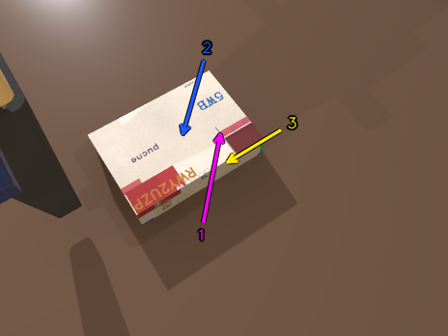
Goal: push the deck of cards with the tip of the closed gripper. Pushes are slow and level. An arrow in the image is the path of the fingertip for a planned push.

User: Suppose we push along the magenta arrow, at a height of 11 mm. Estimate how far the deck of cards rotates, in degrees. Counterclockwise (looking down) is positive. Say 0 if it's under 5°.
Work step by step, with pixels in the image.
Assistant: The push goes from [203, 221] to [220, 134].
In the image, it goes mostly up.
The center of mass is at [177, 143].
The push's line passes right of the center of mass.
Pushing up, right of the center of mass, turns it counterclockwise.
Answer: 28
